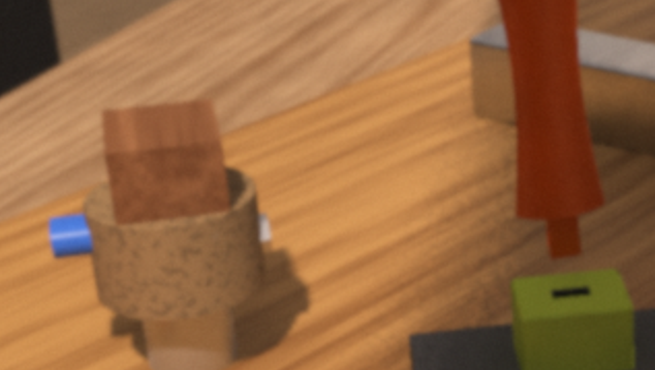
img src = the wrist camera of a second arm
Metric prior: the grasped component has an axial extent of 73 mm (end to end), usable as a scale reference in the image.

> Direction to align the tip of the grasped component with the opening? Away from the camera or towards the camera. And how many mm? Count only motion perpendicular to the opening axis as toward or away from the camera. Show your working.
Leading end at [565, 255], opening at [570, 292]
Gap along the axis ≈ 3.4 mm
Pushed straight in, it lands at [566, 274]
Its miss has a component of 18.2 px away from the camera
Scale that way ≈ 2.82 px/mm
Offset = 18.2 / 2.82 = 6.5 mm
=> Towards, 6.5 mm
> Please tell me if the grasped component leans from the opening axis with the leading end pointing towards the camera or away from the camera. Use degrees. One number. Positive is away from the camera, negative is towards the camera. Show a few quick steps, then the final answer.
Leading end at [565, 255]
30 mm back along its center line: [546, 78]
If it were straight, that would be at [558, 76]
The difference has a component of 0.5 px towards the camera
At about 2.23 px/mm, that's 0.5 / 2.23 = 0.2 mm
Its rear end leans asin(0.2 / 30) = 0° that way
=> 0
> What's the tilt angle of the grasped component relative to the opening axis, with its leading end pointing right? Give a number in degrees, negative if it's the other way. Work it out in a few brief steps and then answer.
Leading end at [565, 255]
30 mm back along its center line: [546, 78]
If it were straight, that would be at [558, 76]
The difference has a component of 12.0 px left
At about 6.65 px/mm, that's 12.0 / 6.65 = 1.8 mm
Its rear end leans asin(1.8 / 30) = 3° that way, so its leading end points right
=> 3
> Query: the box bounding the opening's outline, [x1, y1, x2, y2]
[552, 287, 589, 297]
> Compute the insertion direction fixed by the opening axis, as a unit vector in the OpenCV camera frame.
[-0.02, 0.91, 0.42]
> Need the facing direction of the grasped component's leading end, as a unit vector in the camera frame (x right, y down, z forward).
[0.04, 0.90, 0.43]
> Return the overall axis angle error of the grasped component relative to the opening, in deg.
3°
